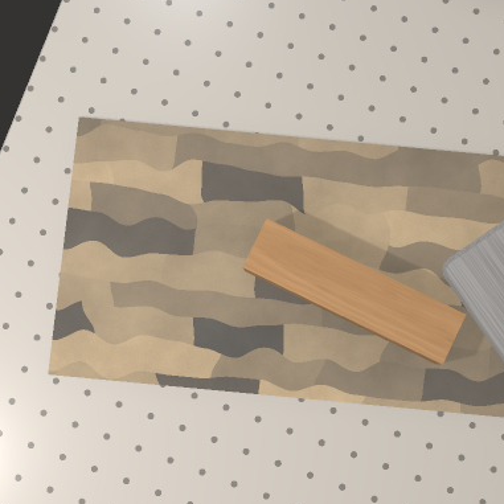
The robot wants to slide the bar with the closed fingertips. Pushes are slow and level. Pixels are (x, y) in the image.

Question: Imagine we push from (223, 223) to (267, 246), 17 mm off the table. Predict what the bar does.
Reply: It slides along with almost no turn.
